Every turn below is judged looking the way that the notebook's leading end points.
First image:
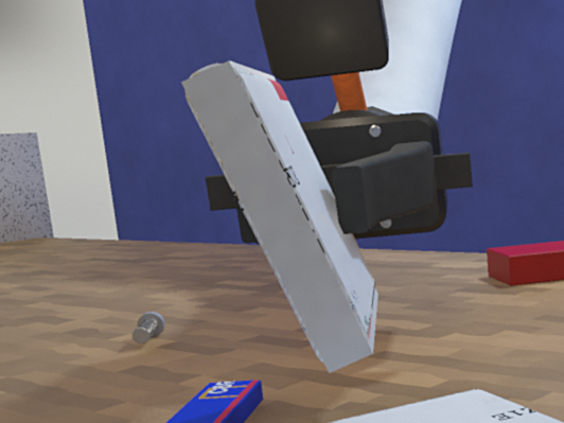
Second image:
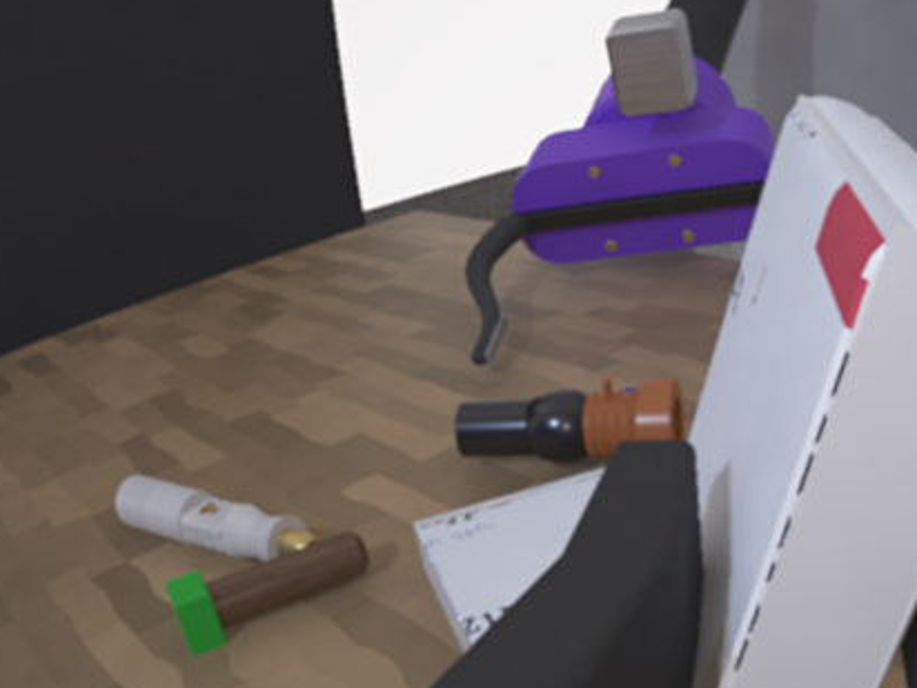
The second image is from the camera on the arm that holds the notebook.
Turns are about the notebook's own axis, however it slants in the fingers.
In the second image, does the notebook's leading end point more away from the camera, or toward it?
away

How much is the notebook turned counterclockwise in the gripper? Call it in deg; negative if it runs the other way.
-18.5
